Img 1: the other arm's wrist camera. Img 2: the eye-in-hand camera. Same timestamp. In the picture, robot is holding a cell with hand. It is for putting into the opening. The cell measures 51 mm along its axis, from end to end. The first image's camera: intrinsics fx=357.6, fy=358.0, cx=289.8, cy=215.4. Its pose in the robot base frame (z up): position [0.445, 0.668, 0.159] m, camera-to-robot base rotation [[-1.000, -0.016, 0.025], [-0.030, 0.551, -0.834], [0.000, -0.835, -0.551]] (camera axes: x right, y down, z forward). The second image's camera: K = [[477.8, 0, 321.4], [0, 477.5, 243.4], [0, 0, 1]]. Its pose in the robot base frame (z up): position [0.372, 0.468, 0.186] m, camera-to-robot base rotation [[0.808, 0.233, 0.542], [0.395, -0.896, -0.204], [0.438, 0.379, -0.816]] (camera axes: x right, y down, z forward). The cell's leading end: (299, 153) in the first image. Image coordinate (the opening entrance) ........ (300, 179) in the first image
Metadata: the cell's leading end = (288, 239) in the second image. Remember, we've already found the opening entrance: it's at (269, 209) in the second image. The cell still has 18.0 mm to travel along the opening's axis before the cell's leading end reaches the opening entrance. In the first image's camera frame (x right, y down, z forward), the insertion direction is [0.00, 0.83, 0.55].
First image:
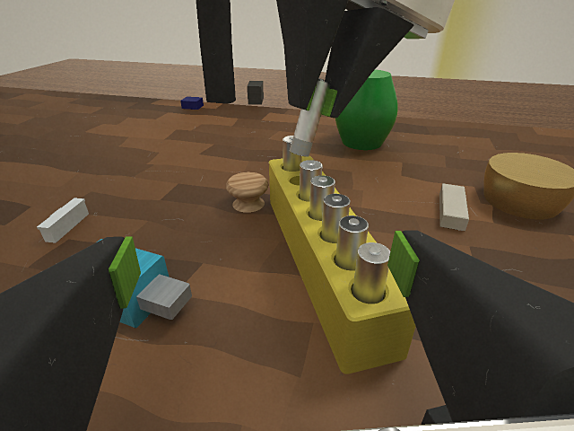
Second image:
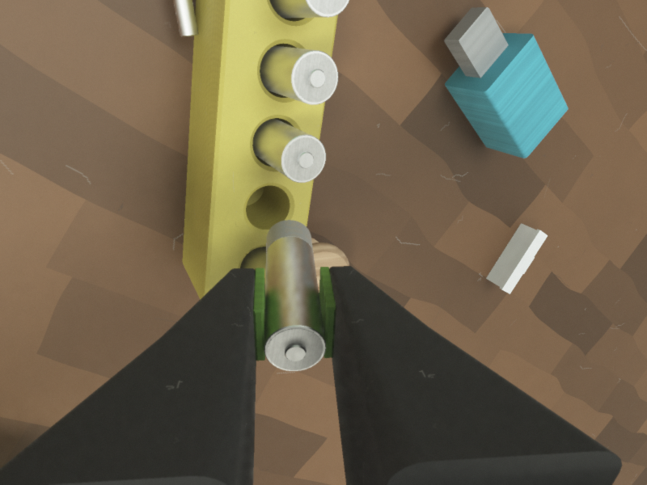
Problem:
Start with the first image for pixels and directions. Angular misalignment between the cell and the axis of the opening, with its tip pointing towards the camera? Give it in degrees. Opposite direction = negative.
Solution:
+16

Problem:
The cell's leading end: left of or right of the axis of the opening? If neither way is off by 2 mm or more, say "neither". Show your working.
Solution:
Tip at (299, 153), opening at (300, 179)
Gap along the axis ≈ 18.0 mm
Pushed straight in, it lands at (298, 176)
Its miss has a component of 2.0 px left
Scale that way ≈ 1.38 px/mm
Offset = 2.0 / 1.38 = 1.4 mm
Answer: neither

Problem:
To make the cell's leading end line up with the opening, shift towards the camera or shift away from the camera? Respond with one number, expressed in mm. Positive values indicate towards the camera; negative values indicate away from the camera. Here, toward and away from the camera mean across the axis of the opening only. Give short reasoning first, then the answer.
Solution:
The first image: tip at (299, 153), opening at (300, 179)
The second image: tip at (288, 239), opening at (269, 209)
Let g be the gap along the axis, d the offset away from the first image's camera, and s the offset to the right in the first image
s ≈ -1.4 mm
In the first image it looks 17.7 mm out along the axis: 0.89 g + 0.46 d = 17.7
In the second image it looks 2.9 mm across the axis (down is positive): 0.92 d + 0.39 s = 2.9
Solving: g = 18.0 mm, d = 3.7 mm
Answer: +3.7

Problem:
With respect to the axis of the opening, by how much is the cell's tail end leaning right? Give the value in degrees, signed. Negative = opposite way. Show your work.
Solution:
Tip at (299, 153)
50 mm back along its center line: (320, 80)
If it were straight, that would be at (300, 79)
The difference has a component of 20.8 px right
At about 1.55 px/mm, that's 20.8 / 1.55 = 13.4 mm
Its tail end leans asin(13.4 / 50) = 16° that way, so its tip points left
Answer: +16
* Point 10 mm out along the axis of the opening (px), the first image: (300, 166)
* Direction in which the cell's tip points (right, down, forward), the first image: [-0.27, 0.91, 0.30]
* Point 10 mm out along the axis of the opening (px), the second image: (280, 218)
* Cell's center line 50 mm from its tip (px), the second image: (295, 350)
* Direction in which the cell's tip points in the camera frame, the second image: [-0.09, -0.52, 0.85]
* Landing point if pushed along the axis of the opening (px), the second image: (269, 220)
